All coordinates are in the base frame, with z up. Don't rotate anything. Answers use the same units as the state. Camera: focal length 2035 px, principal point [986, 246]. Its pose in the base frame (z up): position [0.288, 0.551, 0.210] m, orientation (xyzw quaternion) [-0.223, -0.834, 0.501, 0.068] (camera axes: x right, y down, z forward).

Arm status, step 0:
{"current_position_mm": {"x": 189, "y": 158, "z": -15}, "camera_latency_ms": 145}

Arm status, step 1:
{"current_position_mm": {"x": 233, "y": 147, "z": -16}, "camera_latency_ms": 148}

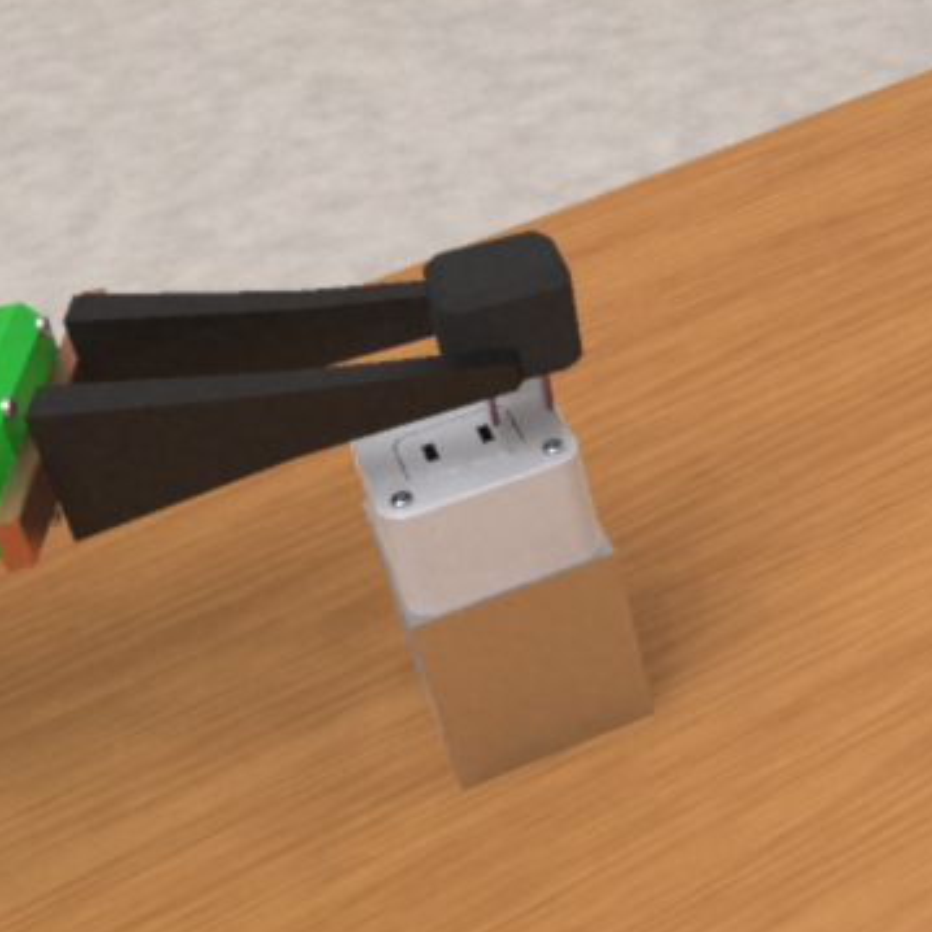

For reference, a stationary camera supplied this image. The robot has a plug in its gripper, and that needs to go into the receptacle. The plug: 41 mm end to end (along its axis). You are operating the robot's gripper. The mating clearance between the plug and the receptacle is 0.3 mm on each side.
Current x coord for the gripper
233
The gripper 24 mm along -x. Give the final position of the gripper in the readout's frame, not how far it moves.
{"x": 209, "y": 147, "z": -16}
